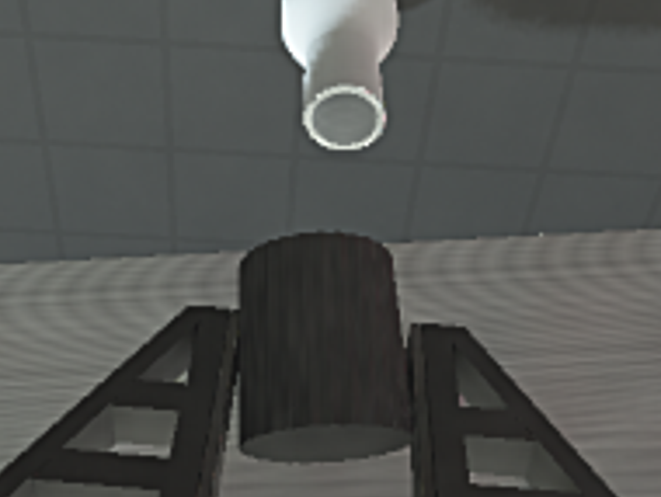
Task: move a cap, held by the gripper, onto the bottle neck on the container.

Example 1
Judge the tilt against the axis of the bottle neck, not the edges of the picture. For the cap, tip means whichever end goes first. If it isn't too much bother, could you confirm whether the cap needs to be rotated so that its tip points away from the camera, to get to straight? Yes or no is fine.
Yes

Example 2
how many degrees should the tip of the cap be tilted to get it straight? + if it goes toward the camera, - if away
-19.7°

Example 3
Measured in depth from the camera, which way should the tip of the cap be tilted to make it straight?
Away from the camera

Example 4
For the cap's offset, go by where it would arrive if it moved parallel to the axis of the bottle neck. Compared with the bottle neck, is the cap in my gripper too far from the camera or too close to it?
It's too close to the camera.

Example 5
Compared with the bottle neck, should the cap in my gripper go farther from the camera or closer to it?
It should go farther from the camera.

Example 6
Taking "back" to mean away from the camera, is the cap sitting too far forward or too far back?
too far forward

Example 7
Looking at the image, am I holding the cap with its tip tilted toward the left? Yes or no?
Yes

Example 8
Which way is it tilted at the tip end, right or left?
left

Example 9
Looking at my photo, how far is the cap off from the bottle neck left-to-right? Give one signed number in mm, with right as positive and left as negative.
-4.2 mm

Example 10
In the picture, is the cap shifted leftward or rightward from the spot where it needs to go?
It's shifted leftward.

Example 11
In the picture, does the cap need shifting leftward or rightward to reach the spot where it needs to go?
It needs shifting rightward.
